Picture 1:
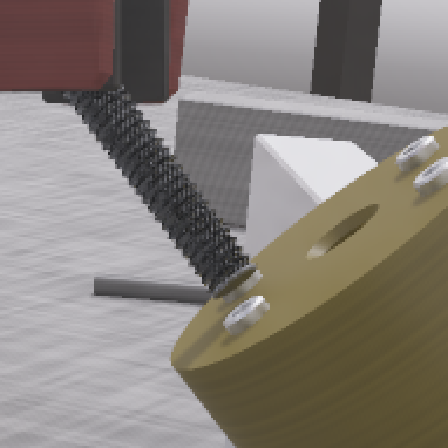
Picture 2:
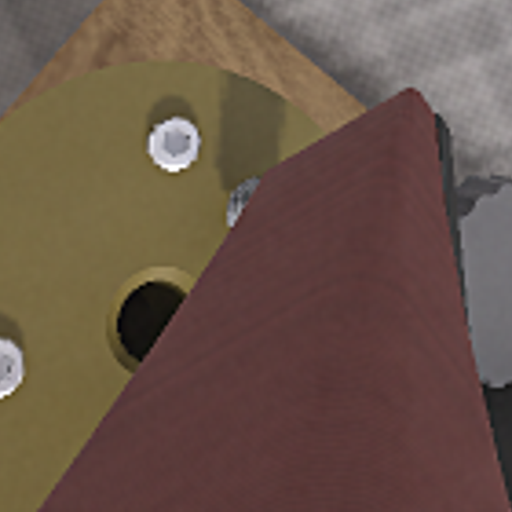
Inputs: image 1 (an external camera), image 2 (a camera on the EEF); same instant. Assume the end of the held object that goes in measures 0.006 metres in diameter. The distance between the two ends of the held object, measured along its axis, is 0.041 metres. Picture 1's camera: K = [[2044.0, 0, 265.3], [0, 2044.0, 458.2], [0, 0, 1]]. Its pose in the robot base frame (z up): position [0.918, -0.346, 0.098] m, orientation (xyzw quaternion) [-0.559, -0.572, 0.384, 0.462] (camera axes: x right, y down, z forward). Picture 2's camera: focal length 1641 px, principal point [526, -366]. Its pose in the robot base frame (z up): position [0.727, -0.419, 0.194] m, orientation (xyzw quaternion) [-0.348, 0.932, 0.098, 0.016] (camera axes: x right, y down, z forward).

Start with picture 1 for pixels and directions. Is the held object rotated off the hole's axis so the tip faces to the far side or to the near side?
near side
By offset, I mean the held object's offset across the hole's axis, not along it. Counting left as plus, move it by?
-12.2 mm
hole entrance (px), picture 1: [342, 231]
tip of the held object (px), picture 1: [236, 283]
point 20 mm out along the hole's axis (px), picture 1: [229, 76]
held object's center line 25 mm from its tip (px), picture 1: [97, 96]
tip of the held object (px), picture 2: [253, 209]
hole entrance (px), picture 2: [158, 321]
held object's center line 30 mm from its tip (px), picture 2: [433, 260]
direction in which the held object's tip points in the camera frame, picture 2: [-0.61, 0.14, 0.78]
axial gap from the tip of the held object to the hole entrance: 2.1 mm
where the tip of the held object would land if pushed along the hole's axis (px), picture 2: [248, 210]
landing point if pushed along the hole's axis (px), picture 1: [248, 299]
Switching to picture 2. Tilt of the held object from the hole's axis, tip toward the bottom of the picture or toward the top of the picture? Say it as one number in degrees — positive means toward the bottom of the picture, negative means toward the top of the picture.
-10.3
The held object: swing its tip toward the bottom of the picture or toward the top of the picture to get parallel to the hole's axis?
down
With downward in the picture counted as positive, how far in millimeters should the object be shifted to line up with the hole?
+9.7 mm
